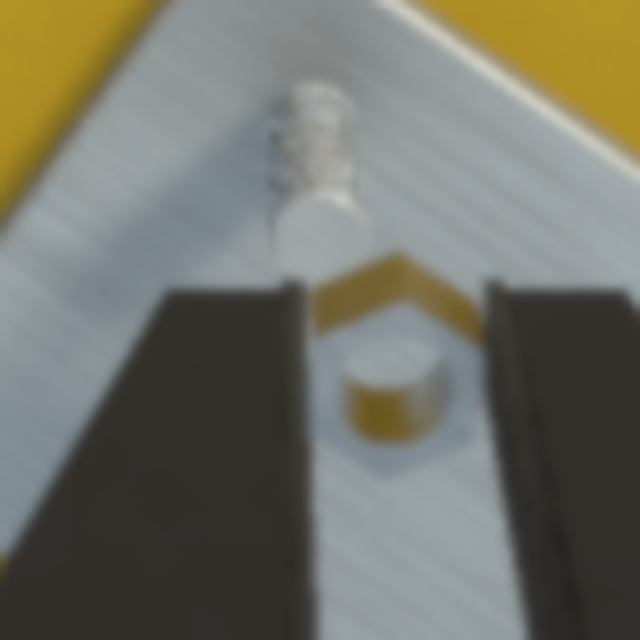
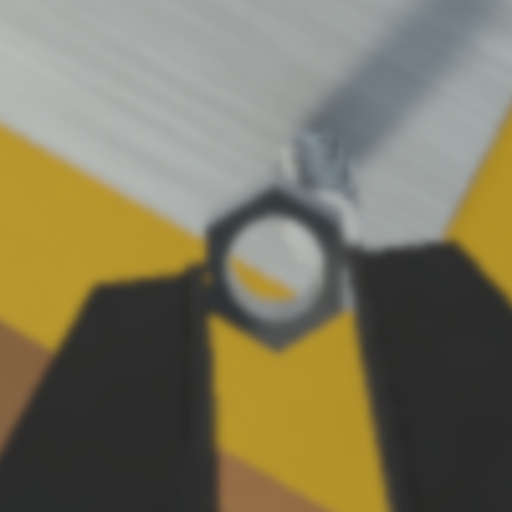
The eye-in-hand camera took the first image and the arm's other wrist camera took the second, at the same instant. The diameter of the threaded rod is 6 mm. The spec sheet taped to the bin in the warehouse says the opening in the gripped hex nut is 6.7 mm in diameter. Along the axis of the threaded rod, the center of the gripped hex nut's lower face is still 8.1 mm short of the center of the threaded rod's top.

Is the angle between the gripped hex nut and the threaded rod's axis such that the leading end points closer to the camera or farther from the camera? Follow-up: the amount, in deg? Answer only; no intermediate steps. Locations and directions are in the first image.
6 degrees closer
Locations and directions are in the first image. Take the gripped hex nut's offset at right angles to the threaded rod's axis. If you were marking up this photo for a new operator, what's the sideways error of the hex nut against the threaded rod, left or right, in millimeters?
Right, 3.4 mm
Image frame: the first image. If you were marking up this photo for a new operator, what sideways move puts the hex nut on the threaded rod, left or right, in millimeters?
Left, 3.4 mm
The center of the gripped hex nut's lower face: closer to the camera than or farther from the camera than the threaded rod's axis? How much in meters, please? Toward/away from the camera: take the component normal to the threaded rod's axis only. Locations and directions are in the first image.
0.0019 m farther
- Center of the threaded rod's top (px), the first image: (319, 241)
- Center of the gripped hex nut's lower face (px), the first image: (387, 335)
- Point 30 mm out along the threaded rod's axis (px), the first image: (341, 534)
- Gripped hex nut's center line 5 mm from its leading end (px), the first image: (394, 390)
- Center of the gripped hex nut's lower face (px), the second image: (275, 251)
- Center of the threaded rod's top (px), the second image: (323, 229)
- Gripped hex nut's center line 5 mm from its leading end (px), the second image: (275, 268)
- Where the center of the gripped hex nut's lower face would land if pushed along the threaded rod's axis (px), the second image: (273, 213)
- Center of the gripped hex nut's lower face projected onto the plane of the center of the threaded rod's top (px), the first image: (379, 266)
